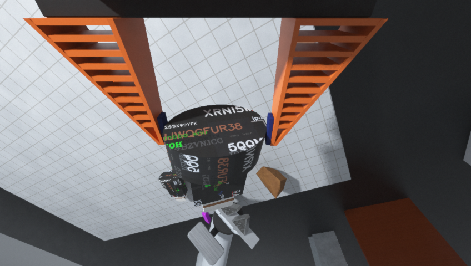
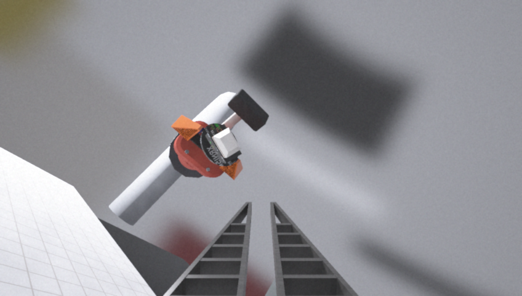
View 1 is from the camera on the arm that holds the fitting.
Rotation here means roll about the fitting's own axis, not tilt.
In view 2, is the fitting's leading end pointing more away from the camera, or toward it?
Toward

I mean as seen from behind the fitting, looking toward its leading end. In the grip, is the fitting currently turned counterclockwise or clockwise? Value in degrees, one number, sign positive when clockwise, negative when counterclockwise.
-18
